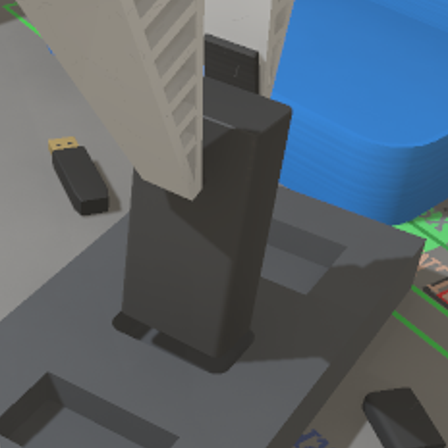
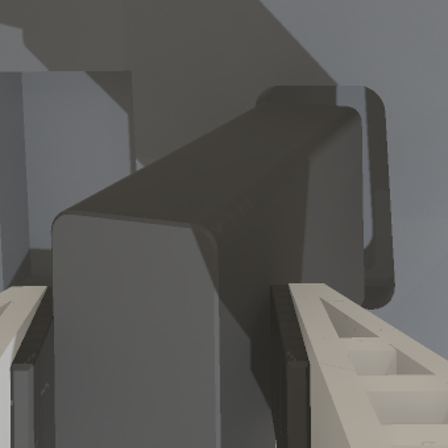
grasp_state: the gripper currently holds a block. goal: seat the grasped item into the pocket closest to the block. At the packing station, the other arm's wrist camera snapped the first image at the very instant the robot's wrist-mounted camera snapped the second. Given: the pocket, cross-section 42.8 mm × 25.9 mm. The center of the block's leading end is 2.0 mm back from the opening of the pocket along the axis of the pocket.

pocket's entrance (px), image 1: (183, 329)
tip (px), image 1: (185, 319)
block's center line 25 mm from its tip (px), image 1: (193, 256)
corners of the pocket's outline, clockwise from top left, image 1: (105, 325), (148, 284), (260, 333), (221, 378)
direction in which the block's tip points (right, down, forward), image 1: [-0.04, 0.73, 0.68]
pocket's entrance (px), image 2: (323, 195)
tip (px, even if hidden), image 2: (308, 202)
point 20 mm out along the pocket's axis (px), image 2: (299, 226)
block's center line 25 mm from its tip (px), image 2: (269, 243)
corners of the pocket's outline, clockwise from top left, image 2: (253, 85), (383, 85), (396, 311), (264, 300)
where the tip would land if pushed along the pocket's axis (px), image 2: (311, 199)
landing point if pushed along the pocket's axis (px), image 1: (184, 324)
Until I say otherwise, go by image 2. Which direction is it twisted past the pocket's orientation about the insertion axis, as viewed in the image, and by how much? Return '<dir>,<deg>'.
clockwise,2
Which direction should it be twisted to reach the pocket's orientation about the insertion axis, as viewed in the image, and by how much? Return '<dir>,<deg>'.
counterclockwise,2
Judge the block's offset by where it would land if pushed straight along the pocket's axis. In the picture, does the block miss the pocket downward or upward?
It misses downward in the picture.
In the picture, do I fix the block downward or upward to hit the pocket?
Fix it upward in the picture.
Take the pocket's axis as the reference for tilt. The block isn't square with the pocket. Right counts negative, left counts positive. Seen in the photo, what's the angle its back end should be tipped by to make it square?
-2°
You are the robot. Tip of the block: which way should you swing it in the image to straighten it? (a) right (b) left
b
